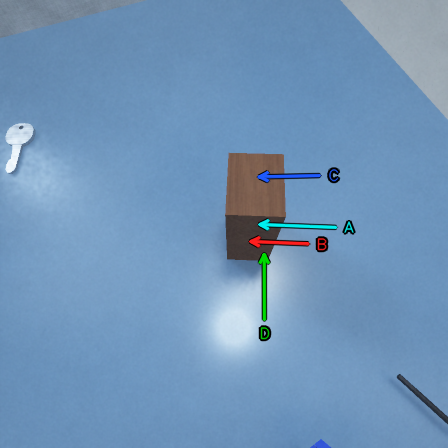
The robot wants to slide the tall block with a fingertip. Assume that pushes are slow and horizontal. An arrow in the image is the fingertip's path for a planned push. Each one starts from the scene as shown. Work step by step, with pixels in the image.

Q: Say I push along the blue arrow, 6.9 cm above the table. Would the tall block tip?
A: Center of mass: (251, 215)
Path: (319, 175) to (259, 176)
The push is 6.9 cm up, and the edge of the base is 1.6 cm past the center of mass.
Tipping takes table friction over about 0.2, and most tables have more.
Answer: Yes.

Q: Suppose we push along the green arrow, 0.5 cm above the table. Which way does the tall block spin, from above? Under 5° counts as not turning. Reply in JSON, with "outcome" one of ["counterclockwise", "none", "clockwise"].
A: Center of mass: (251, 215)
Path: (264, 319) to (264, 254)
Looking along the push, its line passes 1.1 cm right of the center of mass.
Pushing on the right turns it counterclockwise.
Answer: {"outcome": "counterclockwise"}
